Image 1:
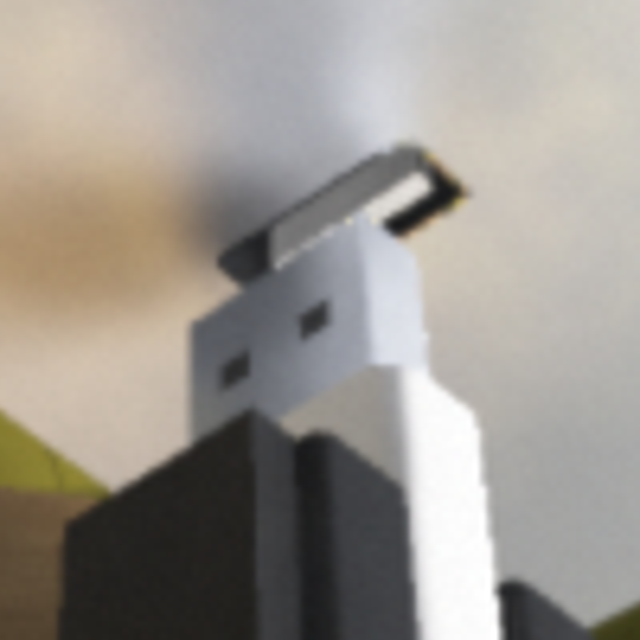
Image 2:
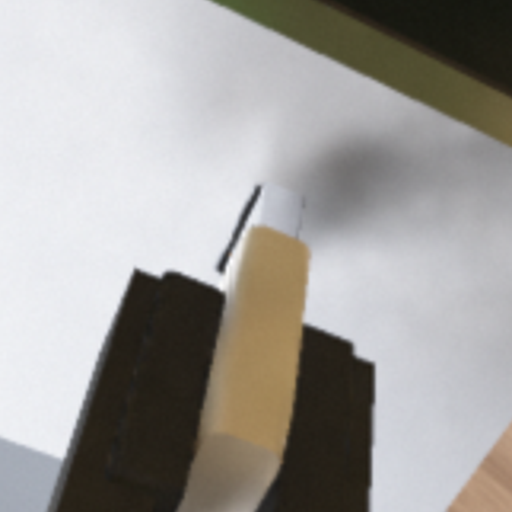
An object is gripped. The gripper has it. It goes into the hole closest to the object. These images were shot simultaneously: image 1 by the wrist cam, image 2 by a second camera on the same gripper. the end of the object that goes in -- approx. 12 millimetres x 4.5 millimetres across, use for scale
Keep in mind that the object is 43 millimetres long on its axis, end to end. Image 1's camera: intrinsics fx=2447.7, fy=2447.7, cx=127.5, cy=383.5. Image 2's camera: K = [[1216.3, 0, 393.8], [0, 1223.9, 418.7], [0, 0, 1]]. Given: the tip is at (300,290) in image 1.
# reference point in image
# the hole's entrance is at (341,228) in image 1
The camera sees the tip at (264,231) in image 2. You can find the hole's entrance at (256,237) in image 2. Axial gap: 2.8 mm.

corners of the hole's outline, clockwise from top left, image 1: (218,261), (406,138), (468,194), (280,312)
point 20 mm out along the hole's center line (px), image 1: (360,522)
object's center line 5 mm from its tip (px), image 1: (303,359)
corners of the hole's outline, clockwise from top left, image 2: (257,184), (299,202), (255,287), (215,270)
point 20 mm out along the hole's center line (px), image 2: (236,342)
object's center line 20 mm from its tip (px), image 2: (245,338)
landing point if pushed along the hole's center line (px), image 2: (267,218)
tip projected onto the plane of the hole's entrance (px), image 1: (298,253)
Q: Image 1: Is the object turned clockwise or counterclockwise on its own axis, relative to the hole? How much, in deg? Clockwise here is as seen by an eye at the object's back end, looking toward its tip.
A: 0.8° counterclockwise
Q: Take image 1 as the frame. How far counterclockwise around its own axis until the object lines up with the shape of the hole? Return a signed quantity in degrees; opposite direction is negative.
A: -0.8
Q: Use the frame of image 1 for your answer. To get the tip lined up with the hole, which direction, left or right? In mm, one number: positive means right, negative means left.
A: 2.3
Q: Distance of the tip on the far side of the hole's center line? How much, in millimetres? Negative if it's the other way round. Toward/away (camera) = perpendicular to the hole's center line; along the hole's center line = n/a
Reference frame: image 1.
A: 1.6
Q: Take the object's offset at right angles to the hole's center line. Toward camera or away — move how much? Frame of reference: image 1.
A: 1.6 mm toward the camera.
